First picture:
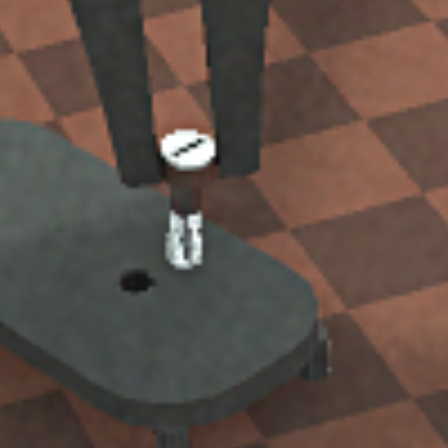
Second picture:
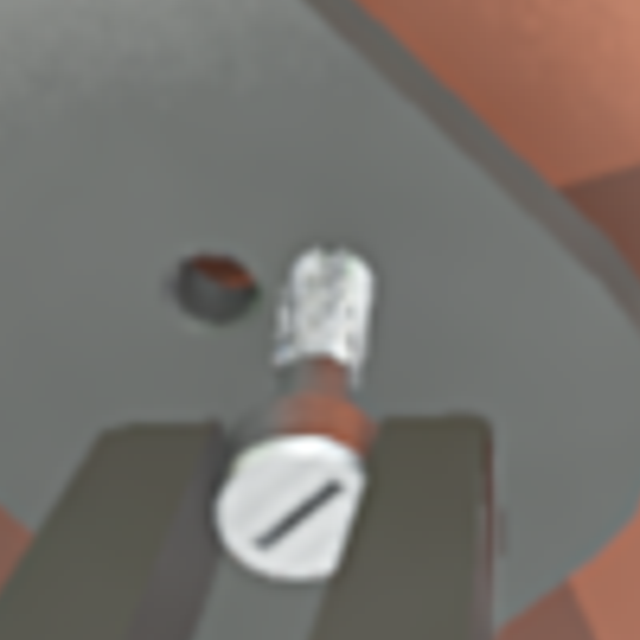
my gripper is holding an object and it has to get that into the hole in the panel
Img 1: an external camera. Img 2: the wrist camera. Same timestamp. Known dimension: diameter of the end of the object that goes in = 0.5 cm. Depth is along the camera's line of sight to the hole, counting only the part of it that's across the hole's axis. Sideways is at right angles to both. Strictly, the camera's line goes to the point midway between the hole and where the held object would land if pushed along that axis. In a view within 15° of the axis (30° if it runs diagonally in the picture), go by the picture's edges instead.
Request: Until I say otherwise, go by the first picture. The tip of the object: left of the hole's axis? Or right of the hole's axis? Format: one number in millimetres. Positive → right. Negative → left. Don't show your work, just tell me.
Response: +8

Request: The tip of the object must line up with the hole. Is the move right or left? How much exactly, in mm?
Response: 8 mm left

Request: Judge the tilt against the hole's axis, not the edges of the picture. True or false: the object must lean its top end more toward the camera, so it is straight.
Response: False

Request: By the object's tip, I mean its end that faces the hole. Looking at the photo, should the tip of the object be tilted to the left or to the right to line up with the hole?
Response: To the right.

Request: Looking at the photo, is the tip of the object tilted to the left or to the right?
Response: To the left.

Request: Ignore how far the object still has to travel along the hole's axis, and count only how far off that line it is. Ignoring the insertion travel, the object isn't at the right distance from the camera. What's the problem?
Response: It's too far from the camera.
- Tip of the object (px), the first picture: (183, 259)
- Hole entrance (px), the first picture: (136, 280)
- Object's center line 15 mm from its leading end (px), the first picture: (186, 183)
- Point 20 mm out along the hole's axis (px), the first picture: (124, 176)
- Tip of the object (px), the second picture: (327, 281)
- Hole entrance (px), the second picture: (212, 293)
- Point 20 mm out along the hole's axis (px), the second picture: (130, 490)
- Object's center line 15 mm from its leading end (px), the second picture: (308, 435)
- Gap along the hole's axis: 2 mm
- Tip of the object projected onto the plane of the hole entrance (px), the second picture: (333, 265)
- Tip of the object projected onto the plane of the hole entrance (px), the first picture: (184, 268)

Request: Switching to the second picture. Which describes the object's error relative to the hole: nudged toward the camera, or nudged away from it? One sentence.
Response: It's nudged toward the camera.

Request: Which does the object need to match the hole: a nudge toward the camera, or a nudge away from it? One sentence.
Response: It needs a nudge away from the camera.
